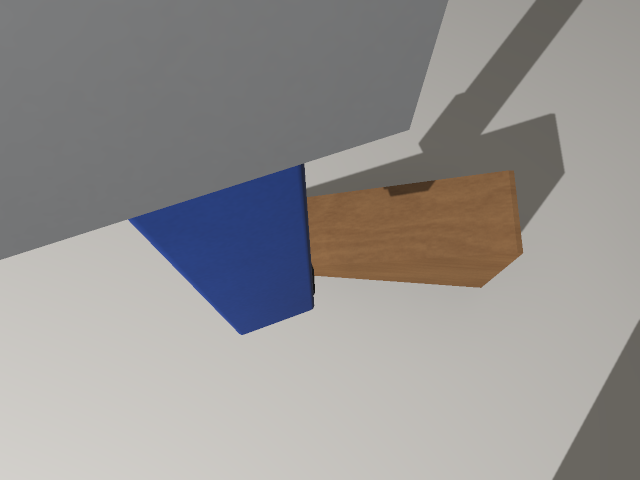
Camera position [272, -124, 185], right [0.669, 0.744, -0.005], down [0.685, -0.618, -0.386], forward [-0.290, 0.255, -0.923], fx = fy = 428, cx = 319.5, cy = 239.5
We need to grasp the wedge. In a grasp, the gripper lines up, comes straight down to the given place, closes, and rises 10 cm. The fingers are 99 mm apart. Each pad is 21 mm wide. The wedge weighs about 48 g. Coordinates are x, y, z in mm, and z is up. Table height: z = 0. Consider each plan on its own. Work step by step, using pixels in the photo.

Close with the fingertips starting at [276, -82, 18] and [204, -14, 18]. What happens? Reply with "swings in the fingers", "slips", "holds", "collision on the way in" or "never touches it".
Open fingertips: [411, 346] and [400, 132]
Their height above the table: 18 mm
Way in: clear.
The fingers overlap it by 16 mm from their tips.
Width at the pads: 34 mm
Once gripped, the pads press on it head-on.
Weight: about 48 g
Center of mass: [407, 234], 1 mm horizontally from the middle of where it's gripped
The pads can hold that.
Answer: holds

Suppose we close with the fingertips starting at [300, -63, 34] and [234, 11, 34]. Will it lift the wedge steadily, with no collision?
Open fingertips: [509, 354] and [496, 120]
Their height above the table: 34 mm
Way in: clear.
The fingers overlap it by 9 mm from their tips.
Width at the pads: 33 mm
Once gripped, the pads press on it head-on.
Weight: about 48 g
Center of mass: [407, 234], 31 mm horizontally from the middle of where it's gripped
The pads can hold that.
Answer: Yes.

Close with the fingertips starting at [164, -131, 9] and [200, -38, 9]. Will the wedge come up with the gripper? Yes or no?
Open fingertips: [150, 234] and [354, 166]
Their height above the table: 9 mm
Way in: clear.
The fingers overlap it by 3 mm from their tips.
They only catch its edge, so the first finger pushes it aside.
Answer: No

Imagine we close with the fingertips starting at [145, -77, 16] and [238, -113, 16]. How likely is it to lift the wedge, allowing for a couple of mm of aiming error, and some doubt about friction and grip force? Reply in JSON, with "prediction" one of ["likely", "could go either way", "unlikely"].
Open fingertips: [217, 133] and [283, 328]
Their height above the table: 16 mm
Way in: clear.
Between the pads: nothing. They close 7 mm short of it.
Answer: {"prediction": "unlikely"}

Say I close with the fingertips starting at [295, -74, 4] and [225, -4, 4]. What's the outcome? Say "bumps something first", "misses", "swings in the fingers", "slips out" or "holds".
Open fingertips: [452, 375] and [439, 165]
Their height above the table: 4 mm
Way in: clear.
The fingers overlap it by 38 mm from their tips.
Width at the pads: 35 mm
Once gripped, the pads press on it head-on.
Weight: about 48 g
Center of mass: [407, 234], 20 mm horizontally from the middle of where it's gripped
The pads can hold that.
Answer: holds
